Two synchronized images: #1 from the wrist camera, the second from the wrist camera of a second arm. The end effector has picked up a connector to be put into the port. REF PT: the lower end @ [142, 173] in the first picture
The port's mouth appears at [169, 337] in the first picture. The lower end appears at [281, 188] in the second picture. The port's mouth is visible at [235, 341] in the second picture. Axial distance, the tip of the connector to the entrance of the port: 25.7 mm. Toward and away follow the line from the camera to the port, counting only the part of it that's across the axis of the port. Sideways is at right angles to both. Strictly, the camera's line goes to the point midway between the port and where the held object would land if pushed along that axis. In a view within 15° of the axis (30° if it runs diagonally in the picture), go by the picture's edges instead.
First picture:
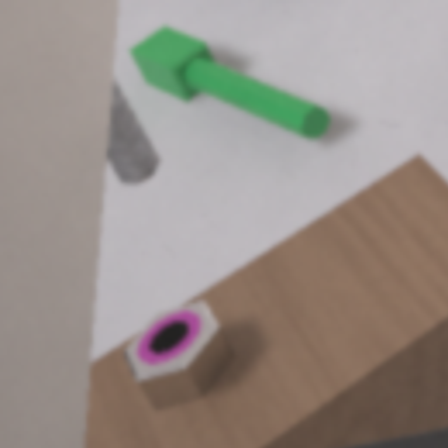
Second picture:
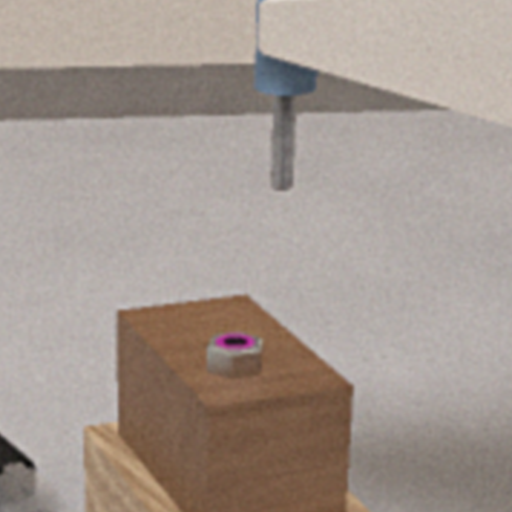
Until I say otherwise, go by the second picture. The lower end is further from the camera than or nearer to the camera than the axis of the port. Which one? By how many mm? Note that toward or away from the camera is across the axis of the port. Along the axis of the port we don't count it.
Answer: further, 9.5 mm
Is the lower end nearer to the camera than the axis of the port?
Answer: no
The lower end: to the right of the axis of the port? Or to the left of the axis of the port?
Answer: right
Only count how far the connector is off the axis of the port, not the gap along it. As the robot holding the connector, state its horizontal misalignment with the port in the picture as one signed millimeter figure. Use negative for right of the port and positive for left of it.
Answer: -7.5 mm
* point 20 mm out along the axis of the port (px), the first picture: [86, 200]
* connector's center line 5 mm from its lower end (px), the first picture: [119, 133]
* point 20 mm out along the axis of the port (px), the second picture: [238, 235]
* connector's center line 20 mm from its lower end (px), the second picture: [285, 76]
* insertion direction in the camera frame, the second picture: [0.00, 0.90, 0.45]
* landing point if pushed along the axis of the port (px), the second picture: [276, 323]
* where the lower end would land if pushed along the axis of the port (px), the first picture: [249, 359]
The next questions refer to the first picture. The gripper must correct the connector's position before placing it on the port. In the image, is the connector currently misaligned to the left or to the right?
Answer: To the right
